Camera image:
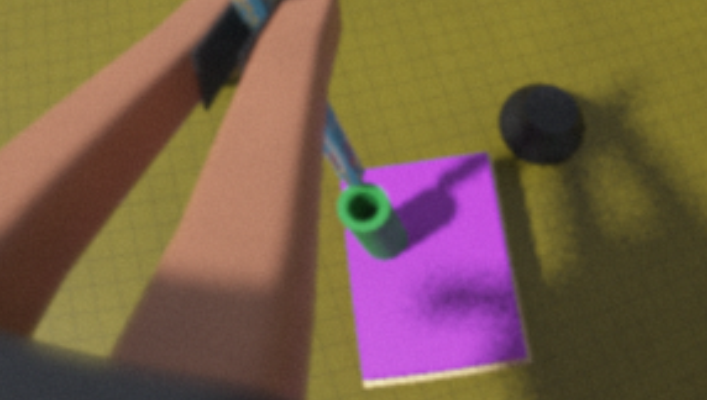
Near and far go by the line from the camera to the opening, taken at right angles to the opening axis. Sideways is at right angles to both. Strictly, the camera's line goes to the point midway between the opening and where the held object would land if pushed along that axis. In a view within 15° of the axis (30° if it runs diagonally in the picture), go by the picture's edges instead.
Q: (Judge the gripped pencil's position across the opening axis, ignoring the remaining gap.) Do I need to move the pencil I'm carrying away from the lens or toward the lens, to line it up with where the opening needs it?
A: I need to move it toward the lens.
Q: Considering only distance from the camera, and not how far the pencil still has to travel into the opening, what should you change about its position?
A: Move it closer to the camera
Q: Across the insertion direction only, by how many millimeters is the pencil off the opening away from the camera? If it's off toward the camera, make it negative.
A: +5.4 mm
